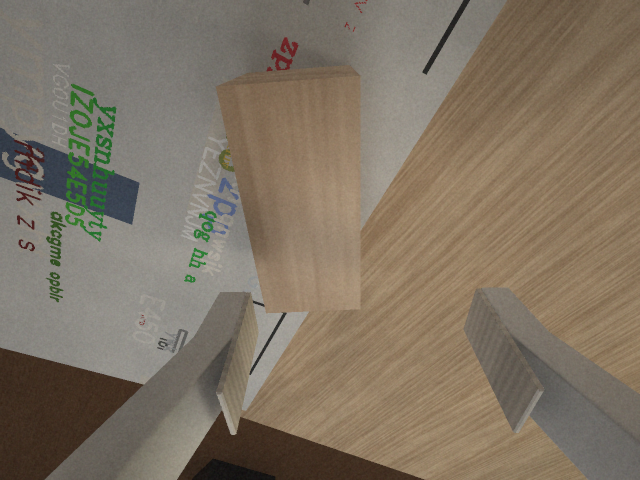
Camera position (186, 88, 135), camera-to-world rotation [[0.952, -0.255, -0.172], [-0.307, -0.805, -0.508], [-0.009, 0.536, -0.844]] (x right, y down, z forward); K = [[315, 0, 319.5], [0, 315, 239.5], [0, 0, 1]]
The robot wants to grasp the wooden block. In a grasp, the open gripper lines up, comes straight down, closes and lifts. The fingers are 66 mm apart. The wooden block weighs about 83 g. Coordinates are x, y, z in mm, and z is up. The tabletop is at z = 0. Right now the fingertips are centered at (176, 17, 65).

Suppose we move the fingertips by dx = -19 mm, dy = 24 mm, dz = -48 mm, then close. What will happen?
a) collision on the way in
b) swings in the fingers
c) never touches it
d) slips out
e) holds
e

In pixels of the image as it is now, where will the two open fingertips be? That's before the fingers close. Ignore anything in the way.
(210, 197) and (370, 193)

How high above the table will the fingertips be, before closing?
17 mm

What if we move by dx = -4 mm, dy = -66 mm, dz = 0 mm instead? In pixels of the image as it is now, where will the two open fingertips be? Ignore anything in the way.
(312, 422) and (470, 421)

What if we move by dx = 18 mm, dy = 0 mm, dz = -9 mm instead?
(310, 279) and (515, 276)

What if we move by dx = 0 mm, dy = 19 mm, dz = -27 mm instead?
(247, 221) and (435, 217)

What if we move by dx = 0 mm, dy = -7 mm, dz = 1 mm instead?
(263, 331) and (472, 328)

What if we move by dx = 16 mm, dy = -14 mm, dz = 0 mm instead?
(317, 331) and (522, 328)

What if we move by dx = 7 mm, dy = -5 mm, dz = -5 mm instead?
(283, 308) and (485, 304)

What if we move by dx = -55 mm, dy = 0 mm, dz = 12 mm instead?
(85, 379) and (299, 377)
